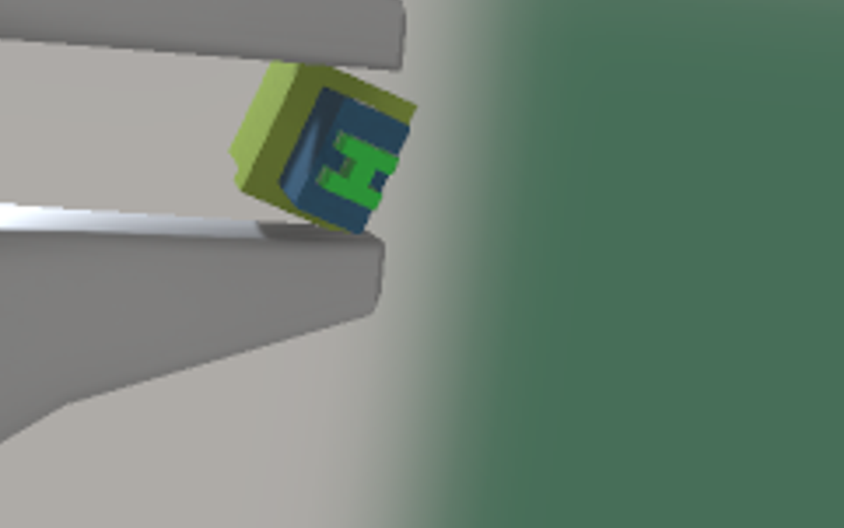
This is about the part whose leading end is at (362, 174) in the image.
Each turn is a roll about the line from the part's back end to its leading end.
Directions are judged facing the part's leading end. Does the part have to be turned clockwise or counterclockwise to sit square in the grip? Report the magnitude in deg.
20° counterclockwise
